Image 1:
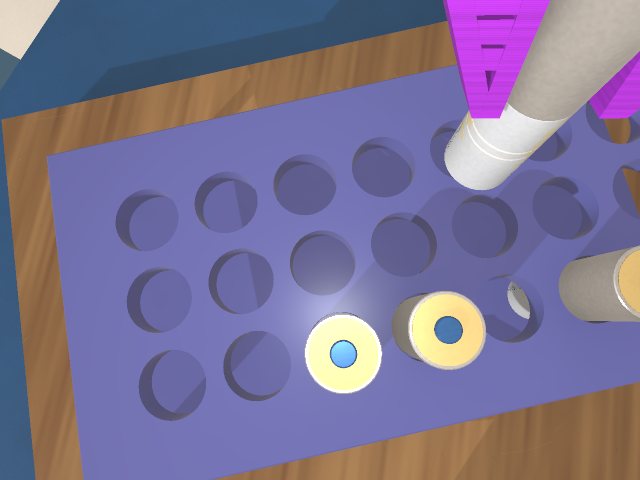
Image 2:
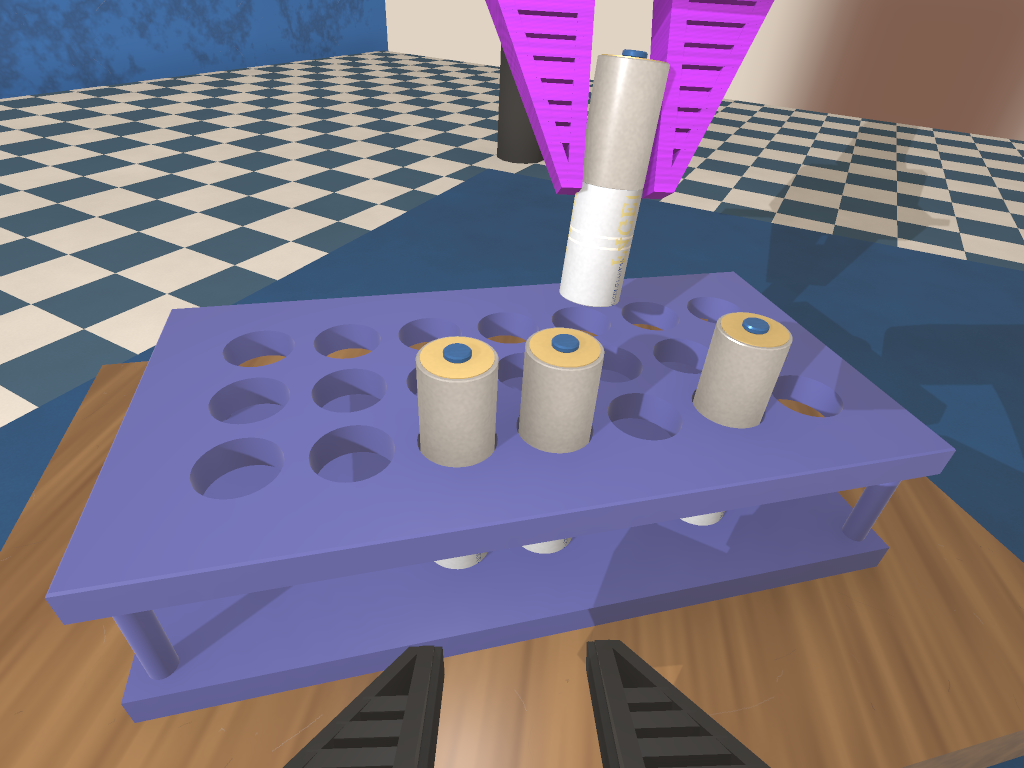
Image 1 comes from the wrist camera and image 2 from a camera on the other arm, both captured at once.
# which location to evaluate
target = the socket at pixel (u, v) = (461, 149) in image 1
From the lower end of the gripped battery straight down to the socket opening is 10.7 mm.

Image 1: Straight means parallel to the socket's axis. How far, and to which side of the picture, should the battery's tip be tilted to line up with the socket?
4° to the right

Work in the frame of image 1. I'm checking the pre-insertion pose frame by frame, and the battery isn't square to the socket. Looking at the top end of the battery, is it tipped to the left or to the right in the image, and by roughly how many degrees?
To the right, about 4°

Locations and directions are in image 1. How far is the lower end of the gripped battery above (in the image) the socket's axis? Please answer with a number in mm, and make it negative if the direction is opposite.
-7

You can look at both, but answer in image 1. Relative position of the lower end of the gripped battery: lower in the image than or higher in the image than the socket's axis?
lower

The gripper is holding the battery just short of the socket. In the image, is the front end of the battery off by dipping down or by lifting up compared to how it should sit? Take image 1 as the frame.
down

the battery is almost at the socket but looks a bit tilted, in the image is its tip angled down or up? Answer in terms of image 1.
its tip is angled down.
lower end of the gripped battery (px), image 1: (476, 160)
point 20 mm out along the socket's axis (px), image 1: (491, 110)
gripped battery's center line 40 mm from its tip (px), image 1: (597, 11)
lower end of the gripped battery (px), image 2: (588, 296)
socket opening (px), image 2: (581, 321)
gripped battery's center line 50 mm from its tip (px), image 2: (634, 58)
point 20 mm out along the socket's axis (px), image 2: (591, 248)
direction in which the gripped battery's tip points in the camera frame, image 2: [-0.11, 0.87, 0.48]
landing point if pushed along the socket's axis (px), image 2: (583, 335)
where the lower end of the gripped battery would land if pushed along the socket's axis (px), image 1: (462, 176)

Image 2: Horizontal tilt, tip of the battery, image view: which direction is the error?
Left
